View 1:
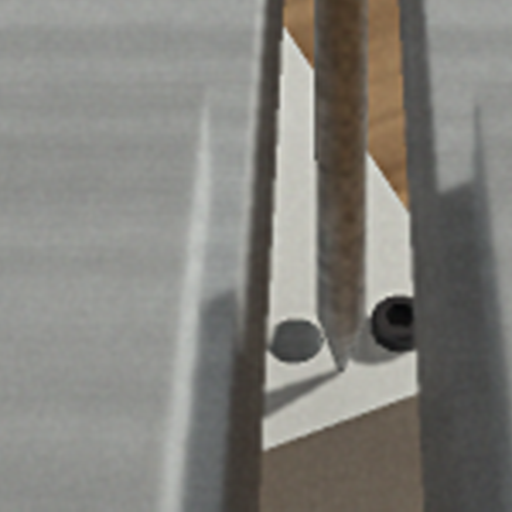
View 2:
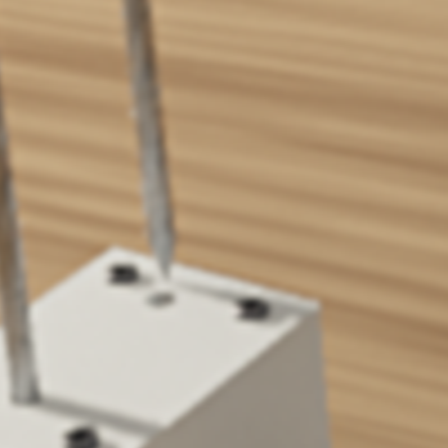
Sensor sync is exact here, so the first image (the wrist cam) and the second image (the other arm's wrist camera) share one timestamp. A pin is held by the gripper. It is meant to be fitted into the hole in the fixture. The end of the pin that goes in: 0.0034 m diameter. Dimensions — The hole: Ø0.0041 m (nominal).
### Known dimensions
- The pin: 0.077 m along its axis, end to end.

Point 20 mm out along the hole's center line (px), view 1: [289, 111]
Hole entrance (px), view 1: [294, 340]
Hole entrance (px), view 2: [160, 299]
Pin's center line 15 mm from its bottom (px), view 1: [341, 197]
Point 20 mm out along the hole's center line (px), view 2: [144, 143]
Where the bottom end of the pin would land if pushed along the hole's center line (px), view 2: [166, 282]
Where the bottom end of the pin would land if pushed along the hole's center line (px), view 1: [341, 370]
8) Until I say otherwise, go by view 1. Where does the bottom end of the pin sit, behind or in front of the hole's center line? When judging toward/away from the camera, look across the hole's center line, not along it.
In front
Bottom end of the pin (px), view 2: [166, 281]
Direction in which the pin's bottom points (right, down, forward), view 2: [0.11, 0.93, 0.36]
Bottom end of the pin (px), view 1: [341, 369]
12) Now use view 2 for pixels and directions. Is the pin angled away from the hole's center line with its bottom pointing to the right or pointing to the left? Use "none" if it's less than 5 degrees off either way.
none
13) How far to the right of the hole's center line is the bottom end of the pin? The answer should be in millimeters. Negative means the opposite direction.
0.9
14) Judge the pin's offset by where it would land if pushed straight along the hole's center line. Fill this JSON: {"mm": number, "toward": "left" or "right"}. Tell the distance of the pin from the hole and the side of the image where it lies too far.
{"mm": 0.9, "toward": "right"}
